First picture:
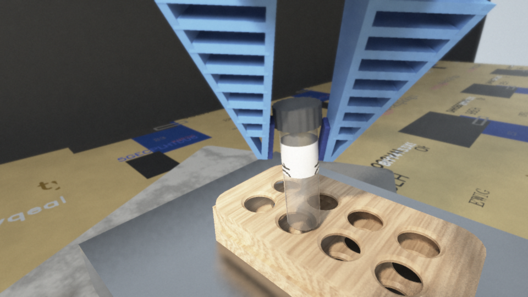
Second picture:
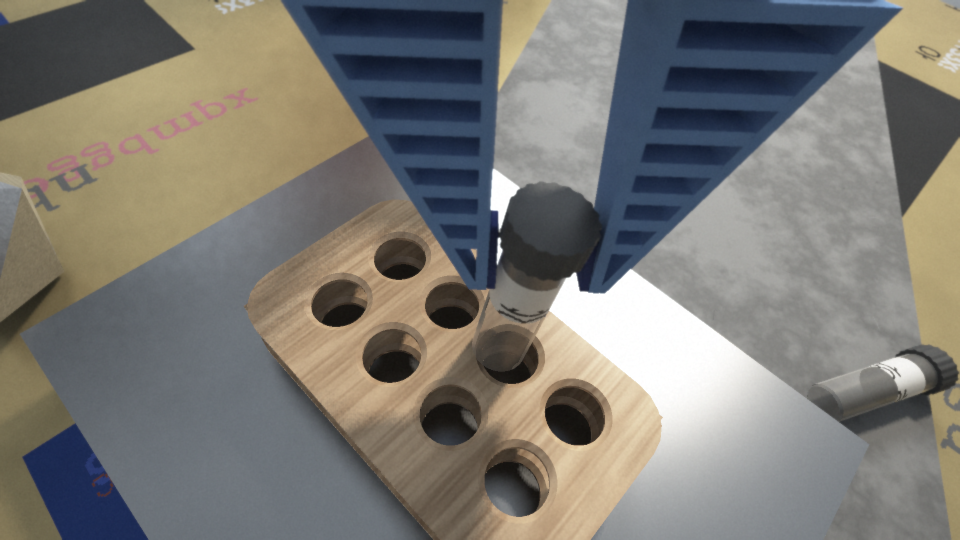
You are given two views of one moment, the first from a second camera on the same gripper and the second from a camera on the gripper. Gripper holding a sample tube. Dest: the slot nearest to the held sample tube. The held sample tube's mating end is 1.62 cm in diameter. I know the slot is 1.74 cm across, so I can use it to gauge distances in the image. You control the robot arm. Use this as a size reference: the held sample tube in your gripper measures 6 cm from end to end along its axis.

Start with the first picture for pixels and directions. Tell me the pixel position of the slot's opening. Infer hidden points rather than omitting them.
x=295, y=220
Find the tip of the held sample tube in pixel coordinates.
x=303, y=220
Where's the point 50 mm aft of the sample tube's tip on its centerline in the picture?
x=297, y=126
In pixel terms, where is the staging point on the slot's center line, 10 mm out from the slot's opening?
x=296, y=203
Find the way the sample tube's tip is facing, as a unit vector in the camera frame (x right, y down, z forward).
[0.11, 0.90, 0.42]
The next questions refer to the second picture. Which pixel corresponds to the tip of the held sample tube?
x=498, y=347
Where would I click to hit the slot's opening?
x=510, y=354
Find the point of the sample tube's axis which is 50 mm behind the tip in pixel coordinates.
x=542, y=245
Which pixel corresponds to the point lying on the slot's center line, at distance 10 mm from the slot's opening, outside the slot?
x=515, y=339
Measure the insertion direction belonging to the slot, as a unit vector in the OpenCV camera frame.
[-0.07, 0.56, 0.82]
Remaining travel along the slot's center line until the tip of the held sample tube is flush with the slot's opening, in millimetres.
0.8 mm
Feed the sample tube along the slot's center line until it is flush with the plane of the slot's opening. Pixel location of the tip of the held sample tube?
x=497, y=349
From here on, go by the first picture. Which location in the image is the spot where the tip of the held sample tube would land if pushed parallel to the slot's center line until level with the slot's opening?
x=303, y=222
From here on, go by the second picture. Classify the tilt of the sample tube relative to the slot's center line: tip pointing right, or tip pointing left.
left
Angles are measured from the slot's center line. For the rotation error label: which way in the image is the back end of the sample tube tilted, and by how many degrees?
Right, 5°
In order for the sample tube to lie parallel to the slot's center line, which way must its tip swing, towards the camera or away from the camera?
away
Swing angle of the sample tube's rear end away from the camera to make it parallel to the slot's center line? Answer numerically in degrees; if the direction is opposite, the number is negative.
-3
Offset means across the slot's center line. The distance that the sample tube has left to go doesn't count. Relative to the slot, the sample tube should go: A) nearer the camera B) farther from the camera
A
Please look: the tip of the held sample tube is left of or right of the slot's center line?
left
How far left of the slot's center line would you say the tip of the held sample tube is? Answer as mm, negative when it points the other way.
4.1
